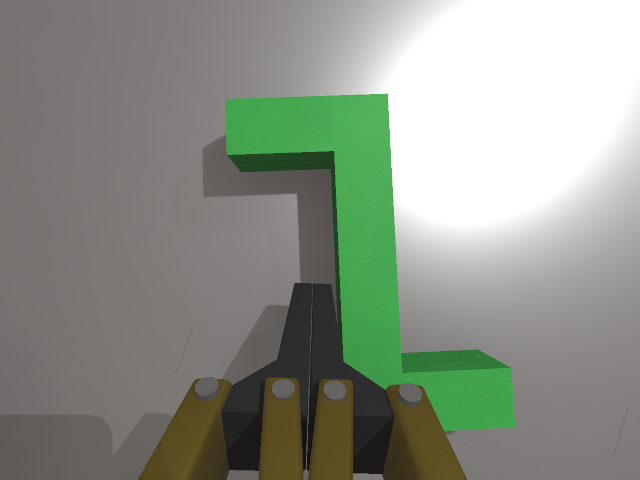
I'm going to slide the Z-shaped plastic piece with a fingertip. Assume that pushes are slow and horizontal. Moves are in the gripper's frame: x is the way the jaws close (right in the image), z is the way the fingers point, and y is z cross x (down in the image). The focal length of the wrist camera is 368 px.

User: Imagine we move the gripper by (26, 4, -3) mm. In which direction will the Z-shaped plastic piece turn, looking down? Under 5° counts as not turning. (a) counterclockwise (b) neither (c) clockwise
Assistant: a
